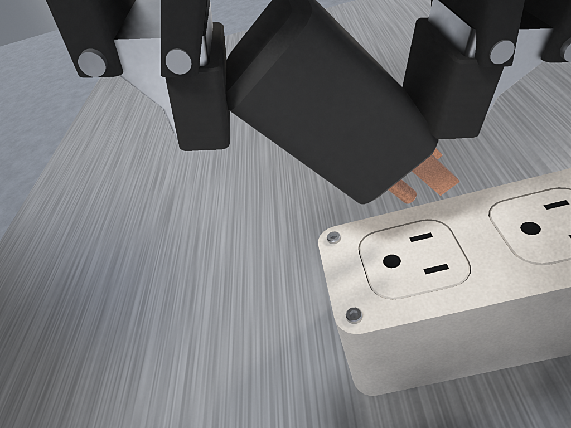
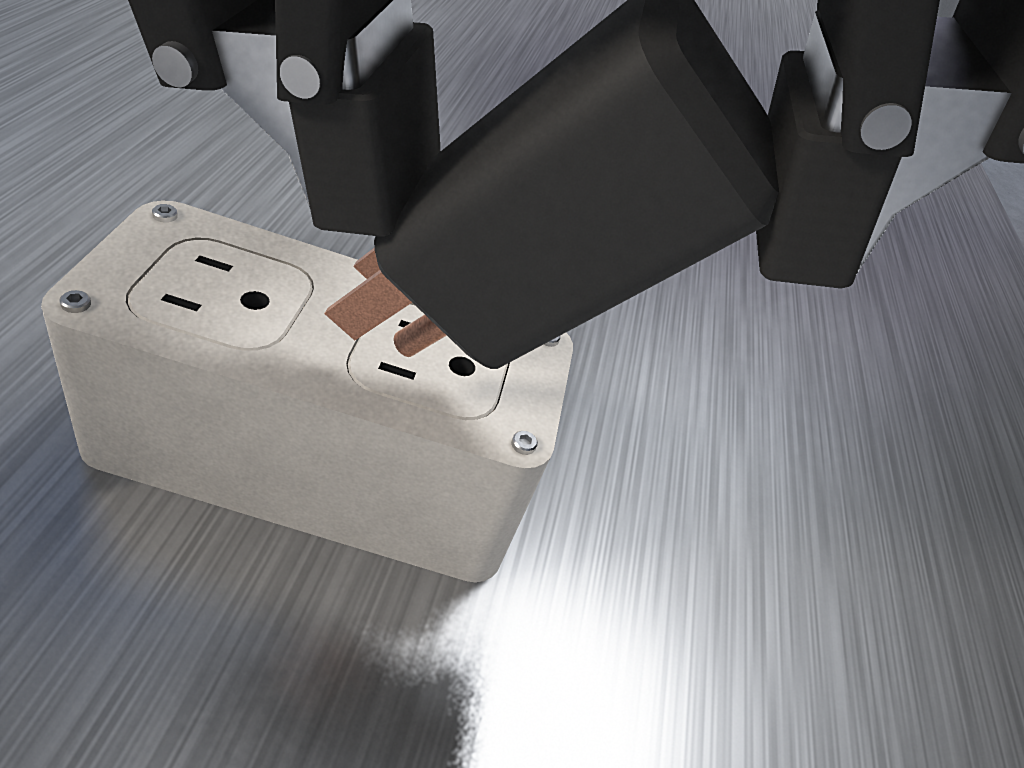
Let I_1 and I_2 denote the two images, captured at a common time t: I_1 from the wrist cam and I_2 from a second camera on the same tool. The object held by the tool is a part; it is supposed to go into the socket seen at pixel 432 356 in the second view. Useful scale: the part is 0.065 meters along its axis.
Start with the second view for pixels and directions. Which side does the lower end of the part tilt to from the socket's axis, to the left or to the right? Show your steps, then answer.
Lower end at (377, 321)
50 mm back along its center line: (626, 155)
If it were straight, that would be at (427, 10)
The difference has a component of 226.1 px to the right
At about 8.19 px/mm, that's 226.1 / 8.19 = 27.6 mm
Its back end leans asin(27.6 / 50) = 34° that way, so its lower end points to the left
=> Left

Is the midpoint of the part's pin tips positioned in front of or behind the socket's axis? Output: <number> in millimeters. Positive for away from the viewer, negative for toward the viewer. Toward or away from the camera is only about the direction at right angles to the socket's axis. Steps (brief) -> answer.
The second view: lower end at (377, 321), socket at (432, 356)
The first view: lower end at (426, 185), socket at (411, 256)
Let g be the gap along the axis, d the offset away from the second view's camera, and s the offset to the right in the second view
s ≈ -10.7 mm
In the second view it looks 3.4 mm out along the axis: 0.72 g + 0.69 d + 0.04 s = 3.4
In the first view it looks 20.6 mm out along the axis: 0.63 g - 0.71 d - 0.32 s = 20.6
Solving: g = 15.4 mm, d = -10.5 mm
=> -10.5

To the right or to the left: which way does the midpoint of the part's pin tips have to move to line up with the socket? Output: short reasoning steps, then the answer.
Lower end at (377, 321), socket at (432, 356)
Gap along the axis ≈ 15.5 mm
Pushed straight in, it lands at (366, 385)
Its miss has a component of 58.7 px to the left
Scale that way ≈ 5.48 px/mm
Offset = 58.7 / 5.48 = 10.7 mm
=> Right

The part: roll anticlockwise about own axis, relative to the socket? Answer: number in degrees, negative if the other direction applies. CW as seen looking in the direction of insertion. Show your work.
Across its lower end, its midline runs from (339, 287) to (412, 354)
Matched to the socket, that would run from (339, 288) to (412, 353)
So it's rolled about 0°
=> 0

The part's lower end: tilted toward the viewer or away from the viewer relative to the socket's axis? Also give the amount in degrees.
7 deg away

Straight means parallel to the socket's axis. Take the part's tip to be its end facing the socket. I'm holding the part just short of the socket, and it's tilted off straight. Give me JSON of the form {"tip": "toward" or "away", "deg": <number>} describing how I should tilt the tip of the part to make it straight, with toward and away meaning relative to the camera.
{"tip": "toward", "deg": 7}

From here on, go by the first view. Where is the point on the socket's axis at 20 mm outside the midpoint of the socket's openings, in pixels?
(408, 209)

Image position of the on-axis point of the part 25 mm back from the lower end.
(372, 138)

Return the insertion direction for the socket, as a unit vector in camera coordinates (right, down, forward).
[0.23, 0.70, 0.67]

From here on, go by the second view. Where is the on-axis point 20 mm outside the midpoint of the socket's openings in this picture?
(452, 275)

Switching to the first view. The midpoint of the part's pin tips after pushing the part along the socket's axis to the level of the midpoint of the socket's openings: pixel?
(427, 221)
